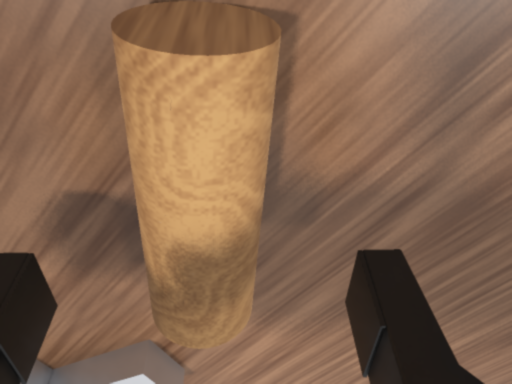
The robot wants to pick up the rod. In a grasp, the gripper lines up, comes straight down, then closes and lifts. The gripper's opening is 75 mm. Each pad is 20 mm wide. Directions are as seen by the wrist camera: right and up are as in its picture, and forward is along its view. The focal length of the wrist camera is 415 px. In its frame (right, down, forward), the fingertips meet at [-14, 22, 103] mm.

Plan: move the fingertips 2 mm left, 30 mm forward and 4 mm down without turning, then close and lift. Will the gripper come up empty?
No

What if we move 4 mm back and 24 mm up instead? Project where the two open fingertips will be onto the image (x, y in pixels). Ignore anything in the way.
[37, 180] and [354, 179]

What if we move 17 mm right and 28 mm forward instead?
[146, 261] and [384, 259]
